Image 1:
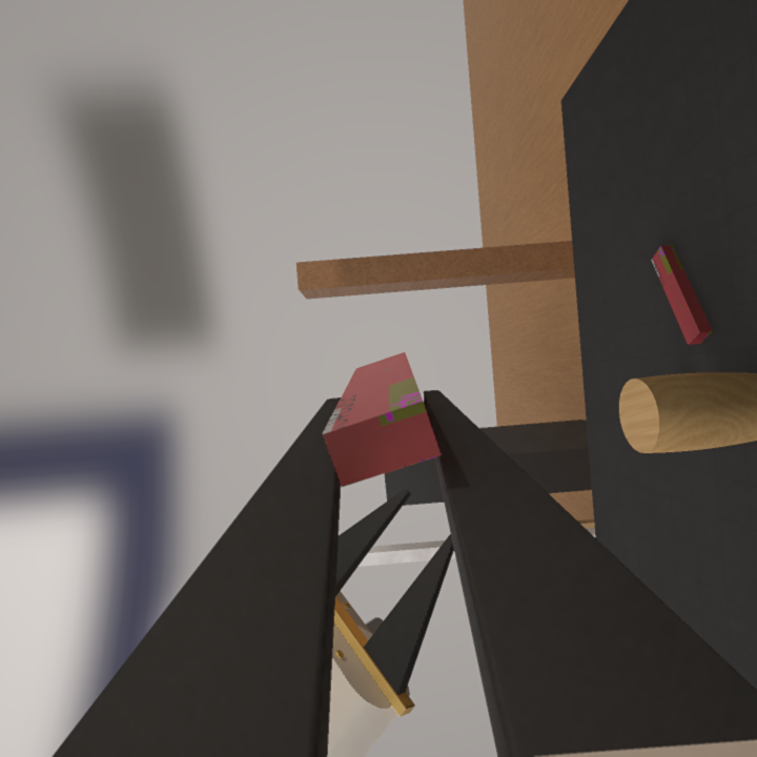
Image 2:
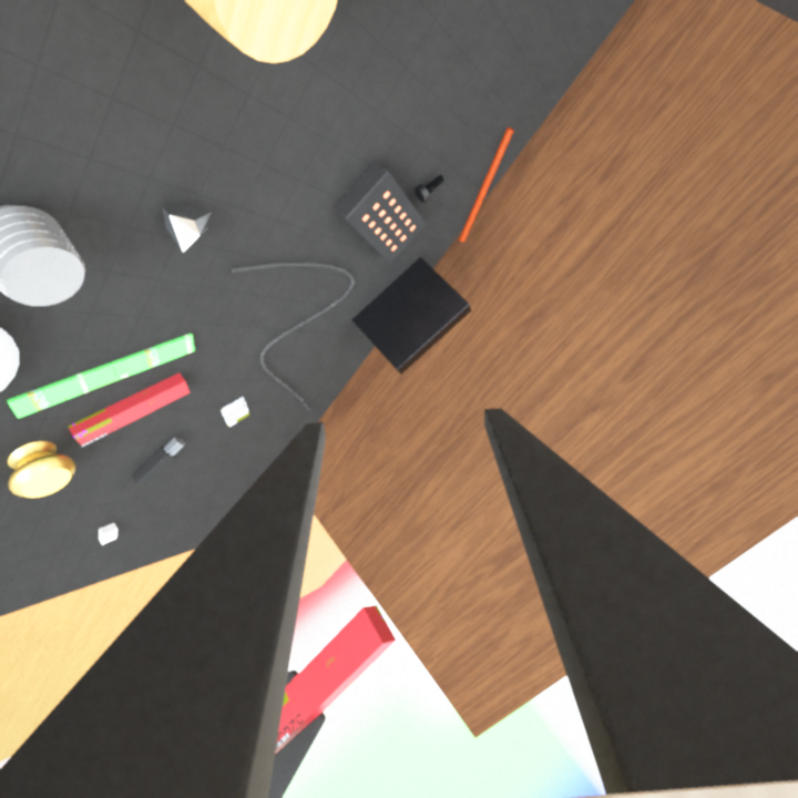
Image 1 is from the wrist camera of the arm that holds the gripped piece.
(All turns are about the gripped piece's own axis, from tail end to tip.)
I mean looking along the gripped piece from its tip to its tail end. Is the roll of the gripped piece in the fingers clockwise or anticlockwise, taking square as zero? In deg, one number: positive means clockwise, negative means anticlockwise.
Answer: 14.5

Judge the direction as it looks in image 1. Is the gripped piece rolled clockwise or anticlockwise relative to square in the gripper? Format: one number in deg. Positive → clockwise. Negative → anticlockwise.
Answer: -14.5

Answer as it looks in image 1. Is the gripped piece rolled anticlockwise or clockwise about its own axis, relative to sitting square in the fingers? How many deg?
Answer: 14.5° anticlockwise

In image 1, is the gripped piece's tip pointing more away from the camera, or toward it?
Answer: Away

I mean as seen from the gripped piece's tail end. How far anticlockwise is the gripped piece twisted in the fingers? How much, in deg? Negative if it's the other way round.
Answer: 14.5
